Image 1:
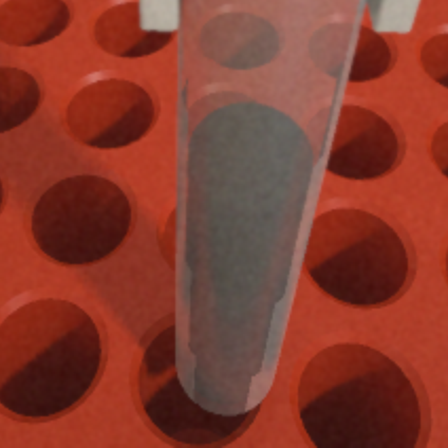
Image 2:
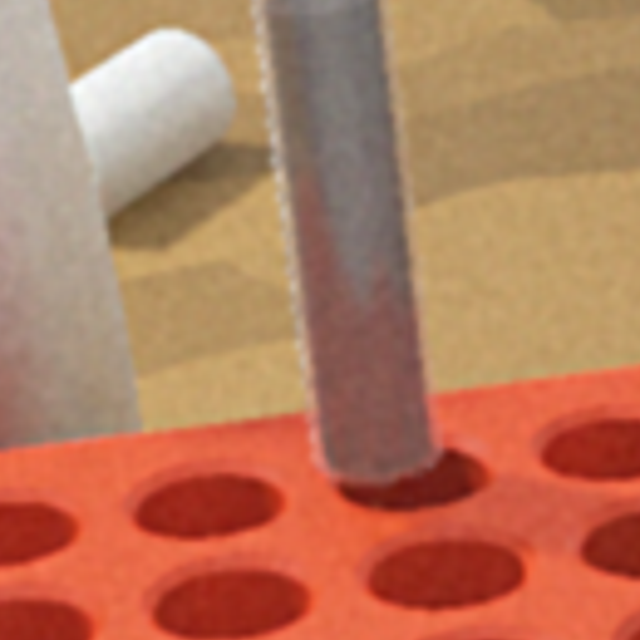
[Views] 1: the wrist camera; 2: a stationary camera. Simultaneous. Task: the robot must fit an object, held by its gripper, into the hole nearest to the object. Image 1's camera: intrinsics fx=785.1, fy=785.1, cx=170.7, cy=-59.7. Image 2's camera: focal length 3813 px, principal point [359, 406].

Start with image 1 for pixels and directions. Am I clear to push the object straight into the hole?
No. Tilt the object's top 4° away from the viewer, pivoting on its tip. Shift the object 4.7 mm to the left and 1.4 mm toward the viewer. Then guide it straight in.
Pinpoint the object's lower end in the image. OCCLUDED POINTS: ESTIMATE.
[225, 361]
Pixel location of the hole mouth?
[196, 375]
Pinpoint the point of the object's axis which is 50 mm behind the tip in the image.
[243, 212]
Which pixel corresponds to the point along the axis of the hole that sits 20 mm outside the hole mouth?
[197, 318]
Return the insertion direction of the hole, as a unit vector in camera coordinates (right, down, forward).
[0.02, 0.78, 0.62]
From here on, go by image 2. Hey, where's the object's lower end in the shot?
[379, 461]
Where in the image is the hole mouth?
[413, 470]
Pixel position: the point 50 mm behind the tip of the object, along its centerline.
[333, 98]
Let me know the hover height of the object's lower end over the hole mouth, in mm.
2.8 mm
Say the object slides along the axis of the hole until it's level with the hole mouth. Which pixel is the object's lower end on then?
[380, 480]
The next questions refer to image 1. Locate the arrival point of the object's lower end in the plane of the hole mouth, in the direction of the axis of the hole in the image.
[224, 368]
